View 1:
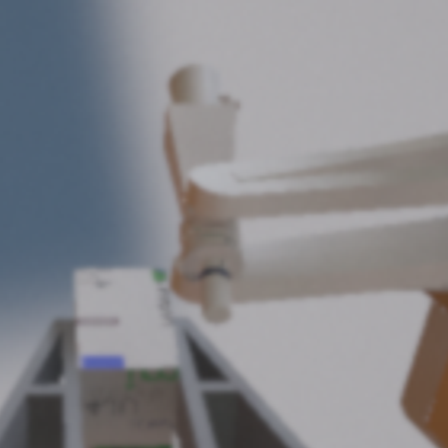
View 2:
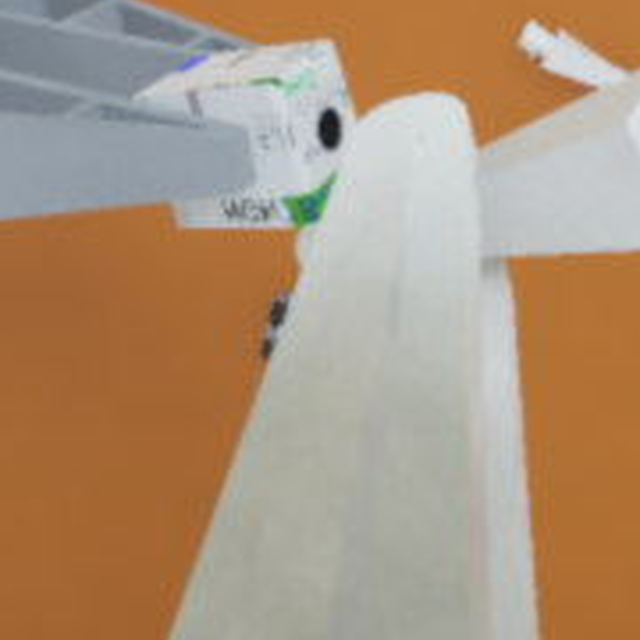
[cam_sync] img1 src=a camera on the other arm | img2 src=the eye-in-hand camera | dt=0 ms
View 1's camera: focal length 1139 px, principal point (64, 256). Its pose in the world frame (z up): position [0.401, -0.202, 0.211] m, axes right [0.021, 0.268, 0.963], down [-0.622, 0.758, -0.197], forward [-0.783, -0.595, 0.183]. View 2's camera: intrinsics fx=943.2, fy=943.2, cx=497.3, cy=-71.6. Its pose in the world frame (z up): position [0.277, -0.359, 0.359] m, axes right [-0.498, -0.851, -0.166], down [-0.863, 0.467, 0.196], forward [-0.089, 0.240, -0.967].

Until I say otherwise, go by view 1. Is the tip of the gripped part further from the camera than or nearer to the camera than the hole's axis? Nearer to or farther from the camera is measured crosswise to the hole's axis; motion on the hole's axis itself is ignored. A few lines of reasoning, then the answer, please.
View 1: tip at (217, 315), hole at (116, 315)
View 2: tip at (312, 248), hole at (330, 129)
Let g be the gap along the axis, d the offset away from view 1's camera, and s the offset to the right in view 1
s ≈ 16.1 mm
In view 1 it looks -1.4 mm out along the axis: 0.62 g - 0.78 d + 0.06 s = -1.4
In view 2 it looks -2.3 mm out along the axis: 0.8 g + 0.17 d - 0.58 s = -2.3
Solving: g = 7.0 mm, d = 8.6 mm
Answer: further
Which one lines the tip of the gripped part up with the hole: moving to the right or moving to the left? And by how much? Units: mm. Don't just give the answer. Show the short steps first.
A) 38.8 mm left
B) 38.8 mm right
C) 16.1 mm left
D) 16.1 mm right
Tip at (217, 315), hole at (116, 315)
Gap along the axis ≈ 7.0 mm
Pushed straight in, it lands at (223, 342)
Its miss has a component of 101.4 px to the right
Scale that way ≈ 6.28 px/mm
Offset = 101.4 / 6.28 = 16.1 mm
Answer: C
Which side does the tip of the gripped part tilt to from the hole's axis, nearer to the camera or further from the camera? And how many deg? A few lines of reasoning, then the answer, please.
Tip at (217, 315)
50 mm back along its center line: (197, 111)
If it were straight, that would be at (186, 161)
The difference has a component of 51.5 px nearer to the camera
At about 4.37 px/mm, that's 51.5 / 4.37 = 11.8 mm
Its tail end leans asin(11.8 / 50) = 14° that way, so its tip points further from the camera
Answer: further, 14°
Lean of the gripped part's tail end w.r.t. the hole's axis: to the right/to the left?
right
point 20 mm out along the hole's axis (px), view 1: (110, 242)
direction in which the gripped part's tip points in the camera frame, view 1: [-0.01, 0.76, -0.65]
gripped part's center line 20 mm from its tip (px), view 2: (450, 209)
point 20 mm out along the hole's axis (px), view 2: (465, 120)
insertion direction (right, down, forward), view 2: [-0.89, 0.15, 0.44]
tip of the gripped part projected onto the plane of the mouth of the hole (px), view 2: (263, 248)
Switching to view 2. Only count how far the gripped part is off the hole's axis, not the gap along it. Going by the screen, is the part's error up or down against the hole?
The error is down on the screen.
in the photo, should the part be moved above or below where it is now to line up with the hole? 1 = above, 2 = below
1
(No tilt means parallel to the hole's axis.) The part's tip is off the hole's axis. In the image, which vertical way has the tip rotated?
Down
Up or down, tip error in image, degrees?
Down 11°
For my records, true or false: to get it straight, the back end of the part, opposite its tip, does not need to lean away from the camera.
False
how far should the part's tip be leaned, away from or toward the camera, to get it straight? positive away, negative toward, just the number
-8°
